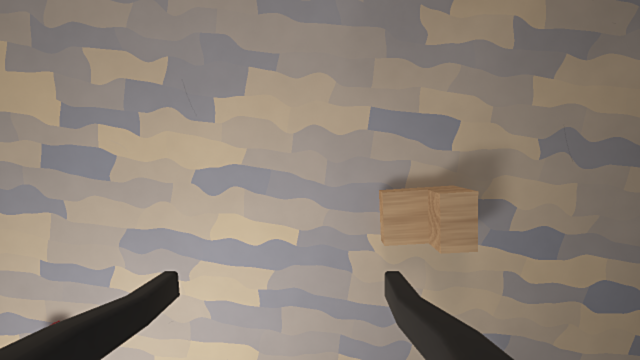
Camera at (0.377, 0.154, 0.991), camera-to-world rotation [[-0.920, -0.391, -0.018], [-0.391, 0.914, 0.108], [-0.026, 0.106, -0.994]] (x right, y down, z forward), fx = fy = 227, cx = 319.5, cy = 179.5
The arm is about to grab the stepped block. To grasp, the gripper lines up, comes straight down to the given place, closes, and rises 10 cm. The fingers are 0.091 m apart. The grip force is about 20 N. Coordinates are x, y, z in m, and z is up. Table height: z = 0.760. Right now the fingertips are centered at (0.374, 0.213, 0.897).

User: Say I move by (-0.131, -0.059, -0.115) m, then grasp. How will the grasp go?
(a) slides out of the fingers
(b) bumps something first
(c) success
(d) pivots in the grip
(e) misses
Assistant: c

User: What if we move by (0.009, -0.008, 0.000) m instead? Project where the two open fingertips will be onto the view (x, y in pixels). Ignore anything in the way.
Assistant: (165, 261) and (372, 260)

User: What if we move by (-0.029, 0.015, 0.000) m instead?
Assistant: (228, 336) and (431, 338)

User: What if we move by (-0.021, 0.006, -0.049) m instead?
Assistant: (252, 262) and (389, 262)

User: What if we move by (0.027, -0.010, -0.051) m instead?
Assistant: (195, 212) and (333, 211)
